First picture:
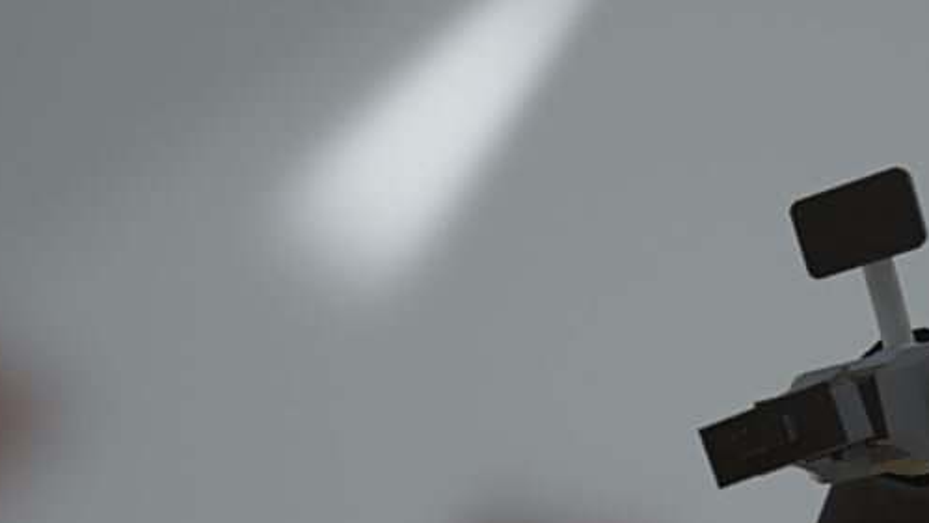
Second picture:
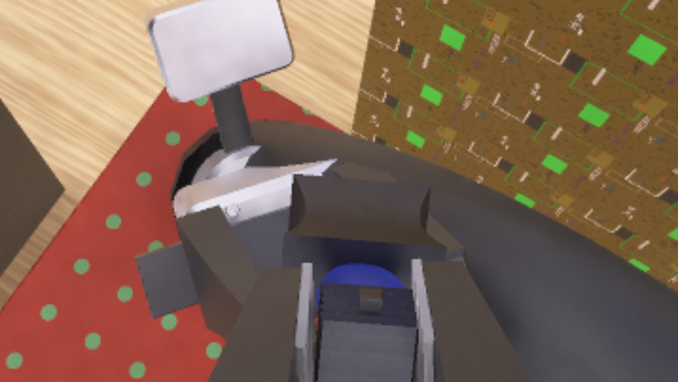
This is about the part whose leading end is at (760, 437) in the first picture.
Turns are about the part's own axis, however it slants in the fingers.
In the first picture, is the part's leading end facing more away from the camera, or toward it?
Toward
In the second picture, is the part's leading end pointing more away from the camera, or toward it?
Away
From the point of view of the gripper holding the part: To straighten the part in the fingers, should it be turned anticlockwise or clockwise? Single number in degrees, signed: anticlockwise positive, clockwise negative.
8
